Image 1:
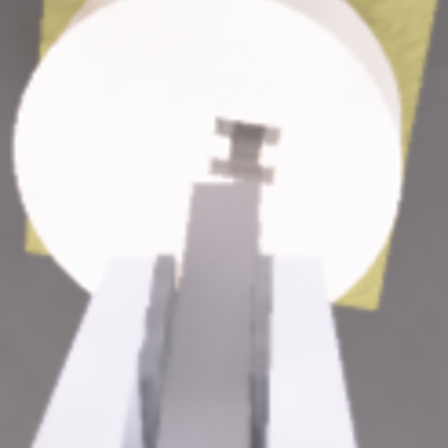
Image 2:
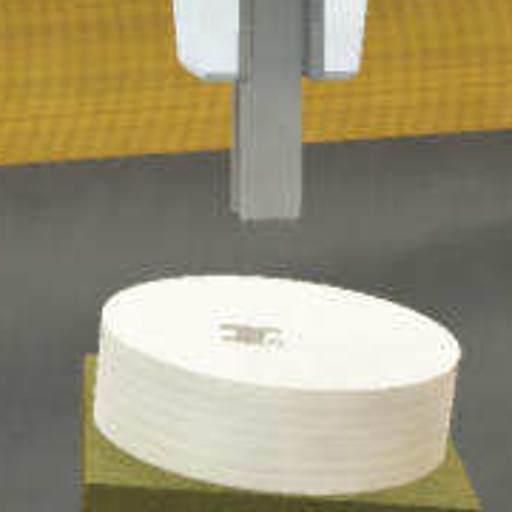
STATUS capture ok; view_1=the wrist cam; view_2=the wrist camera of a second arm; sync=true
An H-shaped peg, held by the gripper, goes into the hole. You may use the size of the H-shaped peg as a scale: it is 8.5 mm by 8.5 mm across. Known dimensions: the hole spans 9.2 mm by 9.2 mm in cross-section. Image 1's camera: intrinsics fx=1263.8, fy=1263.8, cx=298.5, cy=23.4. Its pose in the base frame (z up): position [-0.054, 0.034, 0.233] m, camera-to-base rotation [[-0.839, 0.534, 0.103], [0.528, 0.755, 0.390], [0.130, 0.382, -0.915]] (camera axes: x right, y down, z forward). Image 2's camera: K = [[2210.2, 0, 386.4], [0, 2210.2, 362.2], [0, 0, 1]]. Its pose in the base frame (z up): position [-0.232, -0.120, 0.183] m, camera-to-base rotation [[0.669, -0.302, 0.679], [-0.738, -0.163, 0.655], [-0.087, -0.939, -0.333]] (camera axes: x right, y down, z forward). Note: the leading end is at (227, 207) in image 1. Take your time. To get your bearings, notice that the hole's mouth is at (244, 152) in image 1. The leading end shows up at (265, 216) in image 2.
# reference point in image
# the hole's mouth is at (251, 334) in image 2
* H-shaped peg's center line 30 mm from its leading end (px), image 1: (213, 377)
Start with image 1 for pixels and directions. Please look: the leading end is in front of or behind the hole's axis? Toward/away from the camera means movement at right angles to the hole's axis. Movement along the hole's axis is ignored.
in front
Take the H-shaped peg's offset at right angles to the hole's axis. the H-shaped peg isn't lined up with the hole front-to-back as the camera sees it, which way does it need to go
back, away from the camera
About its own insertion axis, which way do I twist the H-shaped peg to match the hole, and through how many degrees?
Clockwise, through 8 degrees.
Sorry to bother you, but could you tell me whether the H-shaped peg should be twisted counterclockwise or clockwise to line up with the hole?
Clockwise
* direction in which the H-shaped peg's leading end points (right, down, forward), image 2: [-0.02, 0.97, 0.23]
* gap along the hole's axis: 18.7 mm
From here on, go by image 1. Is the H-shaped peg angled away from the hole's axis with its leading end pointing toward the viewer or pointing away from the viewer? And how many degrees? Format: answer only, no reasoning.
toward, 5°
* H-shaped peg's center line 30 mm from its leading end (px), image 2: (266, 9)
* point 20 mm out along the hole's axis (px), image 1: (224, 225)
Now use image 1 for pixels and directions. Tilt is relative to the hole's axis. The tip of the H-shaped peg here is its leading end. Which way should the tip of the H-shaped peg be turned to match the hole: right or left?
Right
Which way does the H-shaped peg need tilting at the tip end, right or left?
Right
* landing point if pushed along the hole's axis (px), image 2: (252, 337)
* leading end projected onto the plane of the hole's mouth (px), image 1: (246, 141)
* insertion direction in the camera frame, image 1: [0.08, -0.36, 0.93]
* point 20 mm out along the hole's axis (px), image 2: (265, 204)
